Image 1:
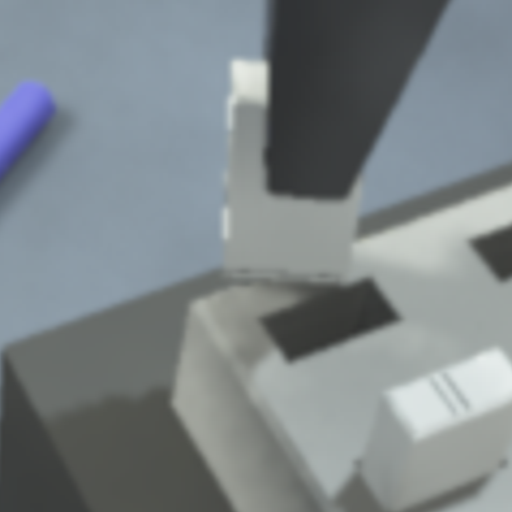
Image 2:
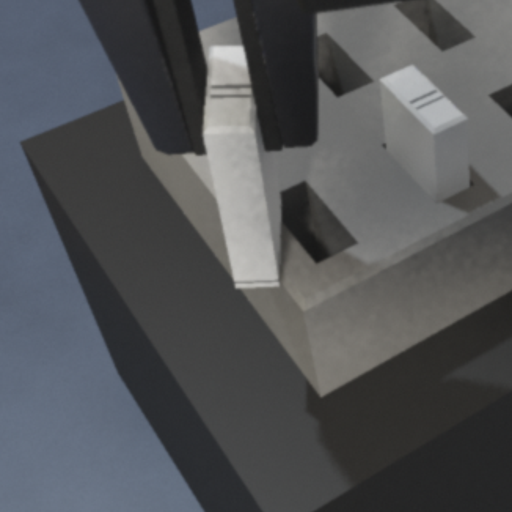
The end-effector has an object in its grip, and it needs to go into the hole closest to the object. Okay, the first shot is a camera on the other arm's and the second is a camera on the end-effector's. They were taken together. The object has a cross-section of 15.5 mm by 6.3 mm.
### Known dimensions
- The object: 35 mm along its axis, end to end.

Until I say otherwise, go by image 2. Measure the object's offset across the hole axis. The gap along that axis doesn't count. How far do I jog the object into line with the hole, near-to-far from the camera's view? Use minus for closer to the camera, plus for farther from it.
+4.3 mm

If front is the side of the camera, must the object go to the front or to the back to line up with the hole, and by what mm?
To the back, 4.3 mm.

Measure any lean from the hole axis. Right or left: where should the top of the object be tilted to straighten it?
left

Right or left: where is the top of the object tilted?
right

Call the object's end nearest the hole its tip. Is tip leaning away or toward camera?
away

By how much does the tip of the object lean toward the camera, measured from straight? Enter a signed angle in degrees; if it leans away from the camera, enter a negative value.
-5°

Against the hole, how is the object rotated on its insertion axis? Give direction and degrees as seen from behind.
Clockwise 30°

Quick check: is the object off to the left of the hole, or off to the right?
It's off to the left.

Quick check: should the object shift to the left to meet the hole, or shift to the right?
It should shift to the right.

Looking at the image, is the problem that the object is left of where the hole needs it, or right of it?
It's left of it.
